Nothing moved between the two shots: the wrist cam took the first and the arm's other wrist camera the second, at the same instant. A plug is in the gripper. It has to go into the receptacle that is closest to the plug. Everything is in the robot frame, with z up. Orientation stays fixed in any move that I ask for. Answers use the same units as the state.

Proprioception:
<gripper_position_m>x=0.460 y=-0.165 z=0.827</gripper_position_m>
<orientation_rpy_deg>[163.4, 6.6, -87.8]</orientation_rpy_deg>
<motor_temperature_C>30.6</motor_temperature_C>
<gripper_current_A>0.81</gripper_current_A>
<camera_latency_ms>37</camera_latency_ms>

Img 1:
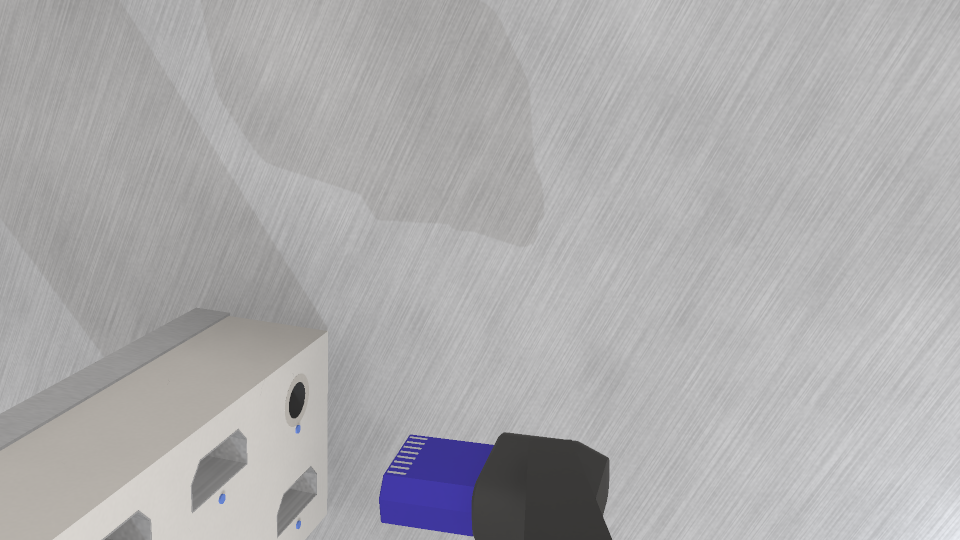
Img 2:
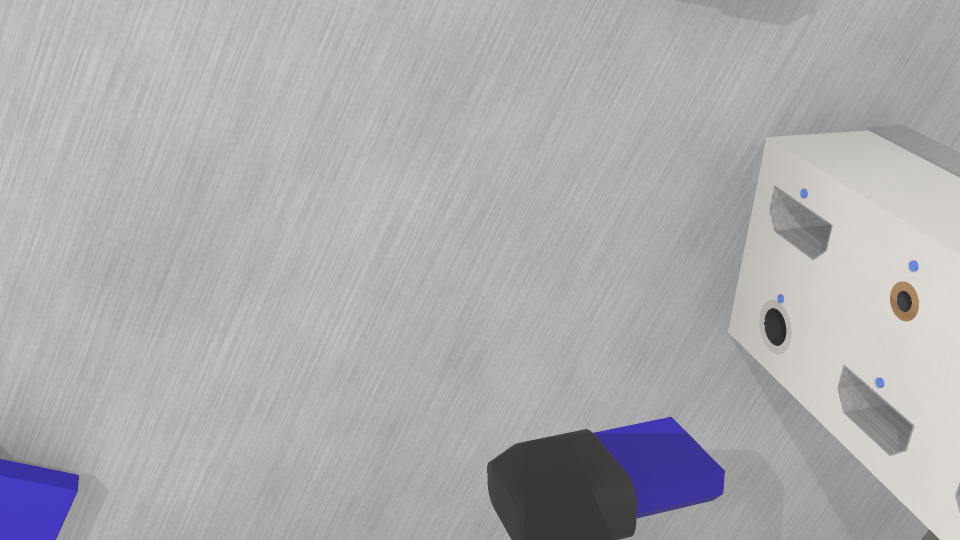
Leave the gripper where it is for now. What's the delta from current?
x=0.000 y=0.000 z=0.000
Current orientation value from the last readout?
[163.4, 6.6, -87.8]
